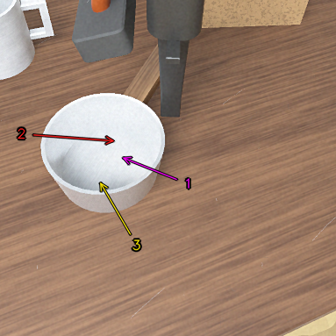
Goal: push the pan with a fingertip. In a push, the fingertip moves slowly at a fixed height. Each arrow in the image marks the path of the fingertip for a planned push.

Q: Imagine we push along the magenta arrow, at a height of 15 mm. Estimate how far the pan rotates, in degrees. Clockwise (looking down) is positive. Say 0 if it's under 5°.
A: 0
